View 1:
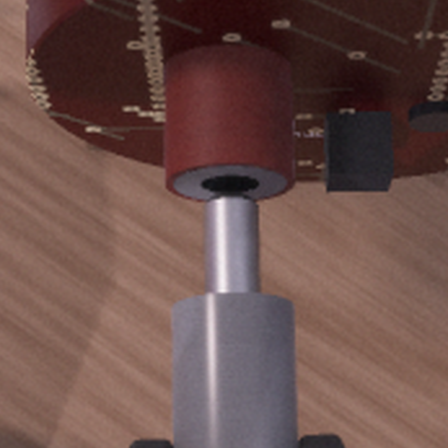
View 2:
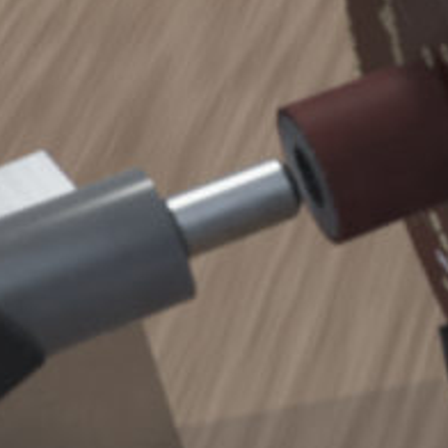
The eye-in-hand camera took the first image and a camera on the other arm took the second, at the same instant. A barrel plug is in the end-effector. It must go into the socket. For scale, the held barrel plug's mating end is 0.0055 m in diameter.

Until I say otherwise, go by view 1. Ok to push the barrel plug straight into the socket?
Yes. It's lined up and straight, so guide it straight in.
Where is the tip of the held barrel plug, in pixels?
[230, 198]
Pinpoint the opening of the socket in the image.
[230, 184]
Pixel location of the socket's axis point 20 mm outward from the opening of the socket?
[234, 384]
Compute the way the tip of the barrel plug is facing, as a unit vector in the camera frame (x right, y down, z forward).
[-0.04, -0.97, 0.24]
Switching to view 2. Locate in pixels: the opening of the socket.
[308, 176]
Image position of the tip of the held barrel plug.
[293, 184]
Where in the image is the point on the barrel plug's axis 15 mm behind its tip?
[117, 251]
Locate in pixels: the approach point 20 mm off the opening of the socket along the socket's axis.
[73, 266]
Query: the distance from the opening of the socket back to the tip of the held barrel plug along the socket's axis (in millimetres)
1.4
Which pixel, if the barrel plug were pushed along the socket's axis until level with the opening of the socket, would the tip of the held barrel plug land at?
[309, 178]
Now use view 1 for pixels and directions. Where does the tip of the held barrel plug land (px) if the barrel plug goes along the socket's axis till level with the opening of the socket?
[230, 184]
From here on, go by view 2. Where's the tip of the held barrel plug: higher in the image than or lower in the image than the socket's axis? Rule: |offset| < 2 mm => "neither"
neither
